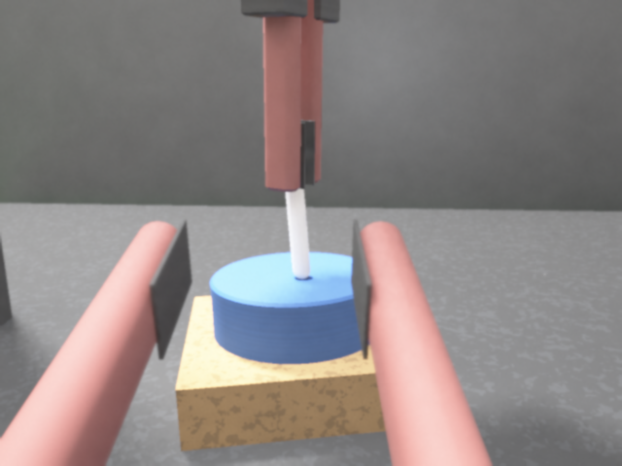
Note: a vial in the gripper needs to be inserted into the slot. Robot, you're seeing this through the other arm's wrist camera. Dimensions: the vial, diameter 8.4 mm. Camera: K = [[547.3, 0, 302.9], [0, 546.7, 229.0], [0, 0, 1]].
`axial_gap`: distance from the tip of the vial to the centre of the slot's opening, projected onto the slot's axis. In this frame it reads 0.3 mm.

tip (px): x=302, y=278
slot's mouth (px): x=304, y=277
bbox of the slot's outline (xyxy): [294, 274, 313, 280]
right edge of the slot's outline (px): x=313, y=277
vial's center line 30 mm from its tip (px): x=297, y=216
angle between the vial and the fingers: 12 degrees
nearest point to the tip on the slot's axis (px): x=304, y=276
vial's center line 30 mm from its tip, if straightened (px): x=300, y=216
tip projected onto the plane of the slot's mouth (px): x=302, y=279

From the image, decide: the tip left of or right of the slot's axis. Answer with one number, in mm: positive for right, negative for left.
-0.8

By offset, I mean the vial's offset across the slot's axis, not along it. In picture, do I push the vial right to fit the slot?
Yes

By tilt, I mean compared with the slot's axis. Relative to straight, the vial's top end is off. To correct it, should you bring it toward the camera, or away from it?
toward

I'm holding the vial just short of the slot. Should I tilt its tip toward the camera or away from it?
Away from the camera.

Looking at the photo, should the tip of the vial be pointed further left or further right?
It should be pointed further left.

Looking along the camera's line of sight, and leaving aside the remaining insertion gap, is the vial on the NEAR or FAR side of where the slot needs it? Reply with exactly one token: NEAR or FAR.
NEAR
